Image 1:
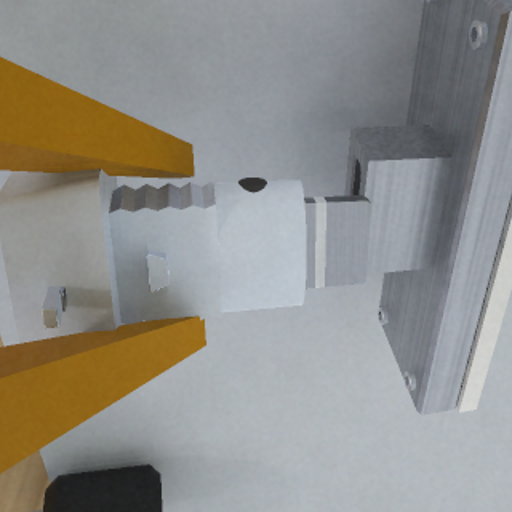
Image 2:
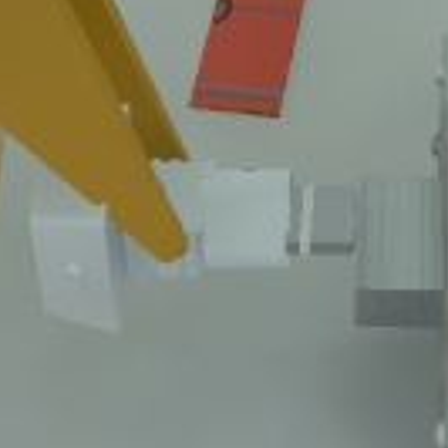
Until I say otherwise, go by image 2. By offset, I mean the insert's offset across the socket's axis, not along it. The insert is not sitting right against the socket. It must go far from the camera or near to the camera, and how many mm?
Far from the camera, by 8.7 mm.

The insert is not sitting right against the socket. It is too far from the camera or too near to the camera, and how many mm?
Too near to the camera, by 8.7 mm.

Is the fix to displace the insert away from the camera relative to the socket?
Yes

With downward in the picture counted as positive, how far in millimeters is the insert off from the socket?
-5.4 mm

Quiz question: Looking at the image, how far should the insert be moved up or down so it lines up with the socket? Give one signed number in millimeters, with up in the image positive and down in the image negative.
-5.4 mm

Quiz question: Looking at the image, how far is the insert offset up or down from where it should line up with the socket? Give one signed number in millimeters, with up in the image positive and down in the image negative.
+5.4 mm
